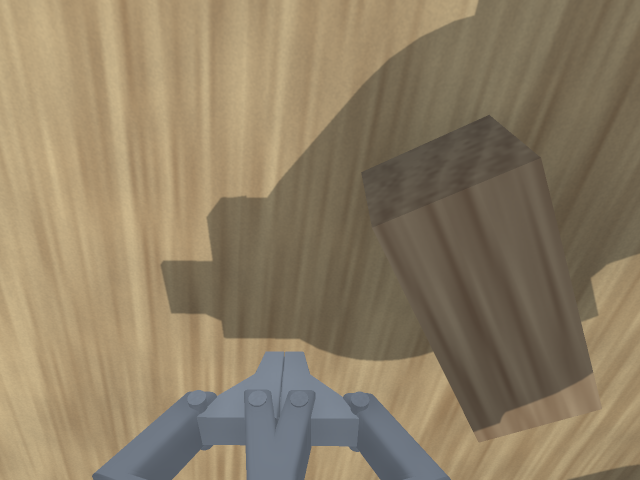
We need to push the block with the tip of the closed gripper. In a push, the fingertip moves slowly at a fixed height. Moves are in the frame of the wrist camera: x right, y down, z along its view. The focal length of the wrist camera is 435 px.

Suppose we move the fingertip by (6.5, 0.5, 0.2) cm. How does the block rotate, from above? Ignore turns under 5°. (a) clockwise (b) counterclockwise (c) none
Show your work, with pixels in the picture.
The push goes from (285, 365) to (502, 378).
In the picture, it goes mostly right.
The center of mass is at (483, 292).
The push's line passes below the center of mass.
Pushing right, below the center of mass, turns it counterclockwise.
Answer: b
